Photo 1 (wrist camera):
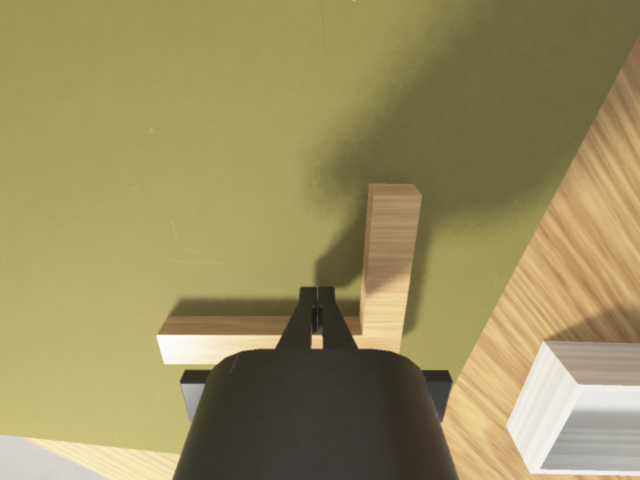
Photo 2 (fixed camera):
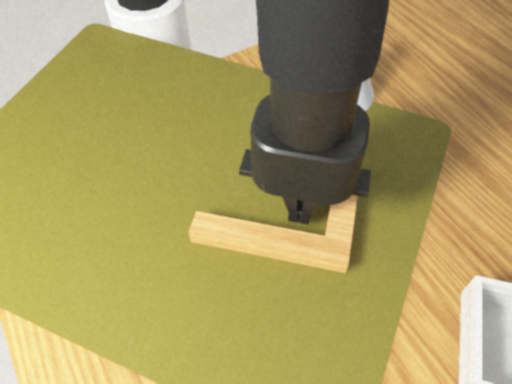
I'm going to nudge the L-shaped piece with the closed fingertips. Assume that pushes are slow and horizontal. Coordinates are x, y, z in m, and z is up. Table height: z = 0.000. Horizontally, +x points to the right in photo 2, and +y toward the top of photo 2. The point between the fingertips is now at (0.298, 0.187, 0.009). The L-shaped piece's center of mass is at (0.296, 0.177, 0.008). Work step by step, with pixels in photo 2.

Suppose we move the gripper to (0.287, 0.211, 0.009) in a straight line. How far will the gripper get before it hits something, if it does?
Path of the gripper's tip: (299, 214) to (285, 191)
Height above the table: 0.009 m to 0.009 m
Nothing is in the way.
Answer: All the way
